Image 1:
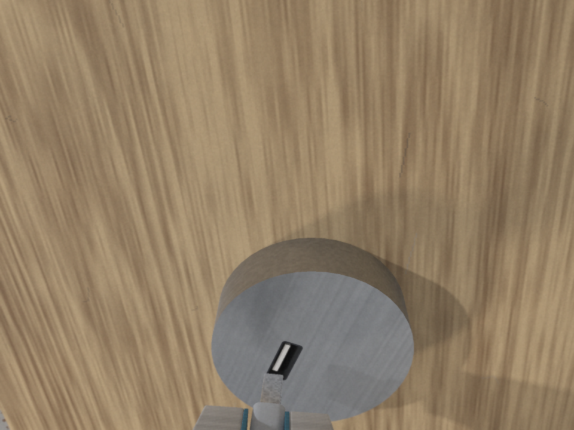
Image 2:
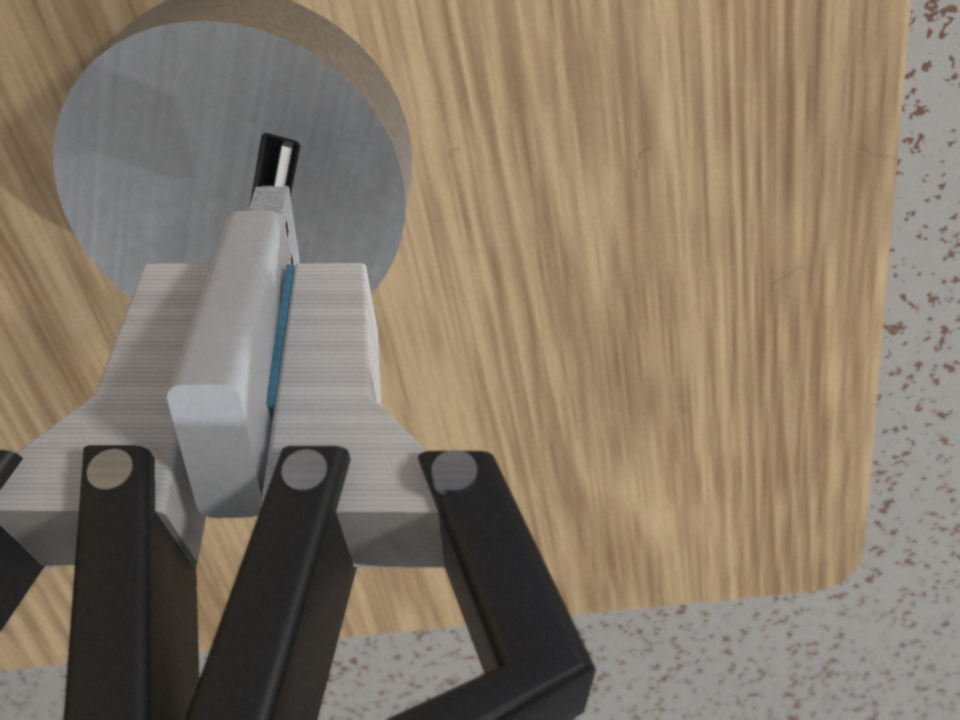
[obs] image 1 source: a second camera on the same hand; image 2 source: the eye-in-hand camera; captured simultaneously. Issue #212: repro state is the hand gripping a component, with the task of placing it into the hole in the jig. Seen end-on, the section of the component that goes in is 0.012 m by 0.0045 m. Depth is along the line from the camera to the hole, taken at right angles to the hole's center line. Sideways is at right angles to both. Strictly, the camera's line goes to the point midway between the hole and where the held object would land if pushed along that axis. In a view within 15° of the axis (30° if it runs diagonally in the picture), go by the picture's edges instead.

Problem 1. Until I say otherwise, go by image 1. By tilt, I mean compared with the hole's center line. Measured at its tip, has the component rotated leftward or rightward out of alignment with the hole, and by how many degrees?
Rightward, 2°

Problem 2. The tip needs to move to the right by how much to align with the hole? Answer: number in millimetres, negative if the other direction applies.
2.6

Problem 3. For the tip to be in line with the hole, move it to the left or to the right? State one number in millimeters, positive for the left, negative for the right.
-2.6

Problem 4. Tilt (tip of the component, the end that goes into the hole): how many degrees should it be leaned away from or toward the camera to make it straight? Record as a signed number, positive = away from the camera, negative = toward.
-2°

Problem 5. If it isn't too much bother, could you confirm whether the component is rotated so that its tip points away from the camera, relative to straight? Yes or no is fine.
Yes

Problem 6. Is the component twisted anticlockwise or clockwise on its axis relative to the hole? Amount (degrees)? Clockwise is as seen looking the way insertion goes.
17 deg anticlockwise

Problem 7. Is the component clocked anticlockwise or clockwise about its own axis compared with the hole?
Anticlockwise

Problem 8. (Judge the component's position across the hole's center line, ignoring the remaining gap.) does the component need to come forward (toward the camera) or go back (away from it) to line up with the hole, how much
back, 1.4 mm

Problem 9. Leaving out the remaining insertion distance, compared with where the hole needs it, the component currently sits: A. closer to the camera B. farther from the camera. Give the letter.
A
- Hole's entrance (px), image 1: x=284, y=361
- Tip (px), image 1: x=272, y=392
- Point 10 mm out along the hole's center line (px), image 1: x=283, y=390
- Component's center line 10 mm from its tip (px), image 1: x=268, y=424
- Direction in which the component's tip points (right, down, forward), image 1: [0.07, -0.47, 0.88]
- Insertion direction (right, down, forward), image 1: [0.03, -0.51, 0.86]
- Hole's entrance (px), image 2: x=274, y=177
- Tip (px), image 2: x=278, y=224
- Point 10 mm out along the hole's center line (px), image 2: x=261, y=209
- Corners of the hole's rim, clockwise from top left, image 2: x=264, y=134, x=298, y=143, x=283, y=217, x=251, y=209
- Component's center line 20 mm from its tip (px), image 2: x=256, y=308
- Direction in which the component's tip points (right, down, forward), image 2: [-0.02, -0.63, 0.78]
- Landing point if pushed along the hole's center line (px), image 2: x=293, y=185
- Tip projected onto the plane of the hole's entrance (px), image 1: x=274, y=356

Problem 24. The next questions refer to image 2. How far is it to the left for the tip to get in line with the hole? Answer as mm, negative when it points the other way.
2.9

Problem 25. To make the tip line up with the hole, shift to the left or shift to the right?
Left
